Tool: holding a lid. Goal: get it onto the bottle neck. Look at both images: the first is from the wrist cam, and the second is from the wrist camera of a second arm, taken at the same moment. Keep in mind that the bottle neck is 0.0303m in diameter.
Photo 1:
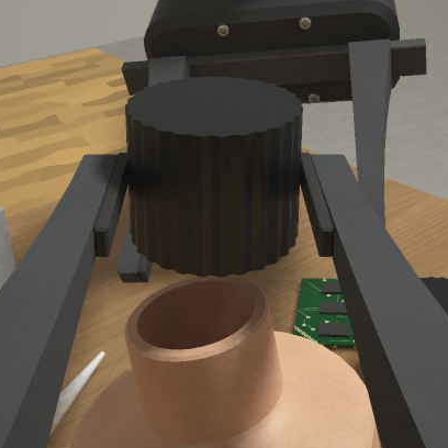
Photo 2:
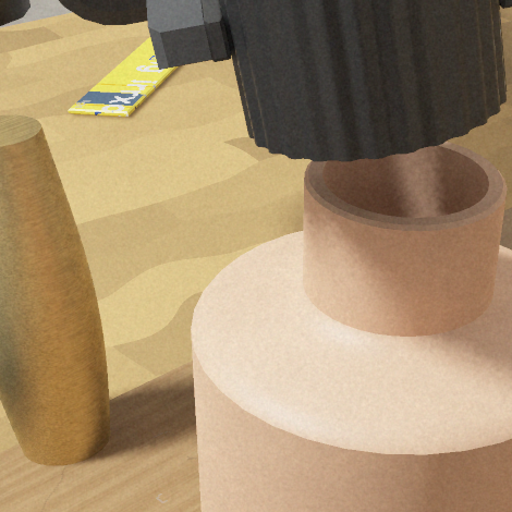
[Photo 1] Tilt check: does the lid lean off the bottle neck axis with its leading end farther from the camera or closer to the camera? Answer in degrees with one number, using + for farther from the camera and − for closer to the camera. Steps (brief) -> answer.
If it were straight, the lid would be seen about 66° from end-on
It's seen about 60° from end-on
Its back end leans 66 - 60 = 6° closer to the camera, so its leading end points farther from the camera
So: 6
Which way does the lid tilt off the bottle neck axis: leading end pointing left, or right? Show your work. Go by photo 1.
Leading end at (214, 229)
20 mm back along its center line: (214, 141)
If it were straight, that would be at (196, 140)
The difference has a component of 16.4 px right
At about 4.87 px/mm, that's 16.4 / 4.87 = 3.4 mm
Its back end leans asin(3.4 / 20) = 10° that way, so its leading end points left
So: Left
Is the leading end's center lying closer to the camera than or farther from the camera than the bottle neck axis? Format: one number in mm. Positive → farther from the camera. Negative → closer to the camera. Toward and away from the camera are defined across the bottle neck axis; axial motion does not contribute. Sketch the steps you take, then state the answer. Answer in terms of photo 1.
Photo 1: leading end at (214, 229), bottle neck at (195, 312)
Photo 2: leading end at (376, 108), bottle neck at (406, 176)
Let g be the gap along the axis, d the offset away from photo 1's camera, and s the offset to the right in photo 1
s ≈ 7.2 mm
In photo 1 it looks 15.4 mm out along the axis: 0.86 g + 0.5 d - 0.01 s = 15.4
In photo 2 it looks 8.8 mm out along the axis: 0.89 g - 0.42 d - 0.14 s = 8.8
Solving: g = 14.1 mm, d = 6.6 mm
So: 6.6
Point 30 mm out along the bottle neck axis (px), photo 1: (167, 176)
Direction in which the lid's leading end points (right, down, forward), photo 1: [0.00, 0.96, 0.29]
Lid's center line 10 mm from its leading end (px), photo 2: (365, 34)
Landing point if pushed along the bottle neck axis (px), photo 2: (371, 201)
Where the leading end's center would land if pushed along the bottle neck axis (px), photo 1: (225, 288)
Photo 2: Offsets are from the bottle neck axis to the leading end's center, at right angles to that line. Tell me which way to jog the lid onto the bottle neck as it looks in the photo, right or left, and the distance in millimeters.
Right, 4.8 millimeters
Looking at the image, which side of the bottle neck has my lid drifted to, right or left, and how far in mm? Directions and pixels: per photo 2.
Left, 4.8 mm
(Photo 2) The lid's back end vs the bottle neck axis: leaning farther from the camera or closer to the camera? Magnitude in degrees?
3 degrees farther
